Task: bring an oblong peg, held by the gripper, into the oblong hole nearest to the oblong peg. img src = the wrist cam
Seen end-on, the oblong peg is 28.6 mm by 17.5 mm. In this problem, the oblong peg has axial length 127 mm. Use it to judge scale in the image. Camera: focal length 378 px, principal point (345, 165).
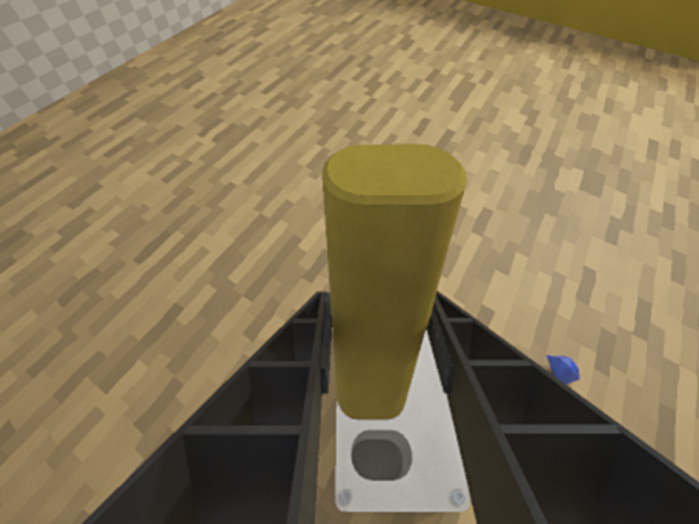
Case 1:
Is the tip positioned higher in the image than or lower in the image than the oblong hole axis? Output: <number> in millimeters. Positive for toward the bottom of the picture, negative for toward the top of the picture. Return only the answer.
-14

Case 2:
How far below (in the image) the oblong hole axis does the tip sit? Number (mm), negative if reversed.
-14

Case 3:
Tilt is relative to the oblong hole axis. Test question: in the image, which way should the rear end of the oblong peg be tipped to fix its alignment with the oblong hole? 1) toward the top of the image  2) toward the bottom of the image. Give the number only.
2

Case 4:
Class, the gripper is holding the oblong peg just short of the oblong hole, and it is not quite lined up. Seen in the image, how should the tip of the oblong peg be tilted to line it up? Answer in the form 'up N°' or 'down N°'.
up 7.7°

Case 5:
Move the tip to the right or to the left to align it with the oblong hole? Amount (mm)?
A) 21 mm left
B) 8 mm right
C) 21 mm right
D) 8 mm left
B

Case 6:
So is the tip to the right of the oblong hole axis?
No

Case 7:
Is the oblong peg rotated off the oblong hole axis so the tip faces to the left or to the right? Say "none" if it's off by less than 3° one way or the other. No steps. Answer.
none

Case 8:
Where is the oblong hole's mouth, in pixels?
(381, 454)

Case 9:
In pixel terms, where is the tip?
(371, 396)

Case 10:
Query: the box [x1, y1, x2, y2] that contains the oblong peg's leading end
[340, 377, 402, 417]

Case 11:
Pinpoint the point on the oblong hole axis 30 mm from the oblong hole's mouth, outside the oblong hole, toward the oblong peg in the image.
(385, 448)

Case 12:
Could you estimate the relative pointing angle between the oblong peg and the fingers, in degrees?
66.5

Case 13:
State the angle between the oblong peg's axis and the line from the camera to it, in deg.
17.9

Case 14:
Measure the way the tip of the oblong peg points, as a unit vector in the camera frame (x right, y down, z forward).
[0.01, 0.76, 0.66]

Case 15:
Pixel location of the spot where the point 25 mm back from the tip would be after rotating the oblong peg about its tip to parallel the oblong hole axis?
(374, 382)

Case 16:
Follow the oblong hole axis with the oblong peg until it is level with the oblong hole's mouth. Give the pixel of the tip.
(365, 422)
